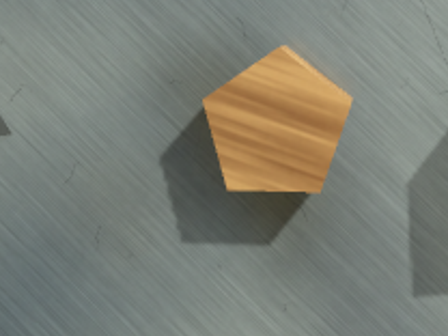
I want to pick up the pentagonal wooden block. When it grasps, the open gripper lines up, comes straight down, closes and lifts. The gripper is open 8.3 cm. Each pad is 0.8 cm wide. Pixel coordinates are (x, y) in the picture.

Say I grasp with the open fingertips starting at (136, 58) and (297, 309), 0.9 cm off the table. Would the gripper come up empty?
Yes
